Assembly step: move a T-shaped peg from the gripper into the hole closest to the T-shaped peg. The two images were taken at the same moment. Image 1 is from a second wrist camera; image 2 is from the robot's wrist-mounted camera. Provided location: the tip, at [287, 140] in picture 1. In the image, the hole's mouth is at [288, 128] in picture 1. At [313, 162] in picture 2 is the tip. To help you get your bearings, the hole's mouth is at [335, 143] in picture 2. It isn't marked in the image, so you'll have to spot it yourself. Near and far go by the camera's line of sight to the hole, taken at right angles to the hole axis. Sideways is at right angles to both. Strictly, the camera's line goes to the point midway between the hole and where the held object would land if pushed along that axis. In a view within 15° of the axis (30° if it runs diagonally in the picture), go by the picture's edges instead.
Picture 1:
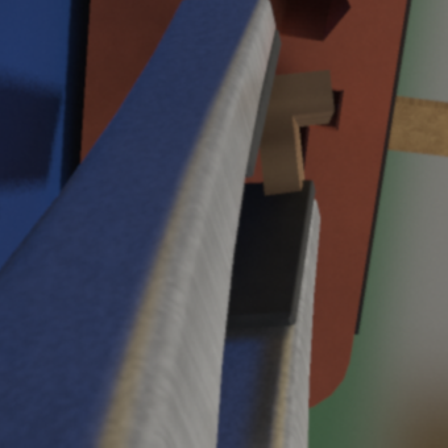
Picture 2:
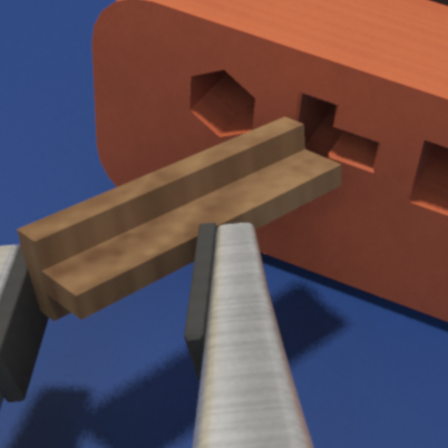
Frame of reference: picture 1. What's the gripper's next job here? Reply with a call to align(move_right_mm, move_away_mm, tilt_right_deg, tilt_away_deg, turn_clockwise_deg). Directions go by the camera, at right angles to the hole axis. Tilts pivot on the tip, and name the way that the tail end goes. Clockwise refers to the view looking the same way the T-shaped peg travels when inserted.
align(-0.2, 1.1, 2, 24, 14)
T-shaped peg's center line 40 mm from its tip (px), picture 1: [279, 135]
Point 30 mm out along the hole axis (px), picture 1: [270, 211]
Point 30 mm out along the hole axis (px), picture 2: [264, 245]
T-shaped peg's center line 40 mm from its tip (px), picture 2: [109, 260]
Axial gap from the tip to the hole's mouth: 7.5 mm
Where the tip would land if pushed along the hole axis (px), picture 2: [329, 140]
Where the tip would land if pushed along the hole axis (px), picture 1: [291, 122]
